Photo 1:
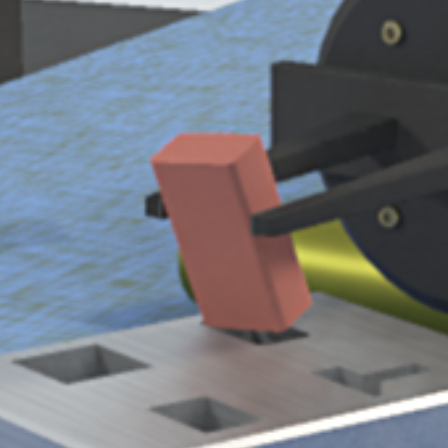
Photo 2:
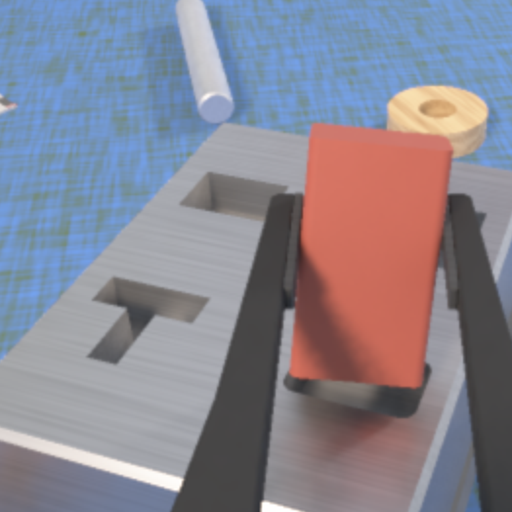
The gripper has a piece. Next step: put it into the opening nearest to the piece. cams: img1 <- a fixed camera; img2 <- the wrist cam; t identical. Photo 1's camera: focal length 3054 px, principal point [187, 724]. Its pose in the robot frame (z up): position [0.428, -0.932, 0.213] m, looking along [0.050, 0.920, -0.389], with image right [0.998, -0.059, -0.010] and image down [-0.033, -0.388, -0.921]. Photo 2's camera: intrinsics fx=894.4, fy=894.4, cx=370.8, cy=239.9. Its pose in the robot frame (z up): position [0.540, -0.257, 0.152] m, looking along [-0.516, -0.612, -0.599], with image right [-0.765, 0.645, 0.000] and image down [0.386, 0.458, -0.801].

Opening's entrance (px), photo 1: [254, 328]
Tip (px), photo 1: [257, 313]
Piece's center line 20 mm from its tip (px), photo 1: [229, 226]
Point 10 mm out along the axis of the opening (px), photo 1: [254, 280]
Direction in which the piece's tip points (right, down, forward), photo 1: [0.29, 0.78, 0.55]
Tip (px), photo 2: [356, 366]
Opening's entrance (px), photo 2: [358, 375]
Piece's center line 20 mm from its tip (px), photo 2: [368, 247]
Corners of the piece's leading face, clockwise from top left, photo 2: [293, 345], [417, 356], [423, 388], [288, 376]
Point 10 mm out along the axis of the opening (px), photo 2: [357, 330]
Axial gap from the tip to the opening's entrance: 3.0 mm
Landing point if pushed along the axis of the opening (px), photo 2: [356, 379]
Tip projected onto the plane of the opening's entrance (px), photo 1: [257, 328]
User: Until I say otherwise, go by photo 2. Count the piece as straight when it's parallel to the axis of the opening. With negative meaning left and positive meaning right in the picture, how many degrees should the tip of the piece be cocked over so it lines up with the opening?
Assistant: 6°
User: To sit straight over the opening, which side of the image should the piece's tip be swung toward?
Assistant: Right
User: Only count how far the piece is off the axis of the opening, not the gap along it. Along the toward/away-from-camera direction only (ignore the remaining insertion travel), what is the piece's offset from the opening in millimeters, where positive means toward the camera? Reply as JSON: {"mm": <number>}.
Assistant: {"mm": 0.8}
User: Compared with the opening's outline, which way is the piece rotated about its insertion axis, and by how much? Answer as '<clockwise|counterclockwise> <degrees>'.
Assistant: counterclockwise 18
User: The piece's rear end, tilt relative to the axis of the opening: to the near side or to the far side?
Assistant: Far side
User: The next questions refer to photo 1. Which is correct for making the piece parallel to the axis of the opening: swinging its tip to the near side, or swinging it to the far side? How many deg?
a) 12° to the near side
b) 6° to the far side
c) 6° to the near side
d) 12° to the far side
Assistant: a
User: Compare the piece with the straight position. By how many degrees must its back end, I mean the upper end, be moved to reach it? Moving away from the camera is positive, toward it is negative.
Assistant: +12°
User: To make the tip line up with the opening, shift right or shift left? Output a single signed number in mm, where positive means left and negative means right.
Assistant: 0.7
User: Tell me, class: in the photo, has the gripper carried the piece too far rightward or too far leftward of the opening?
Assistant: It has carried it too far rightward.
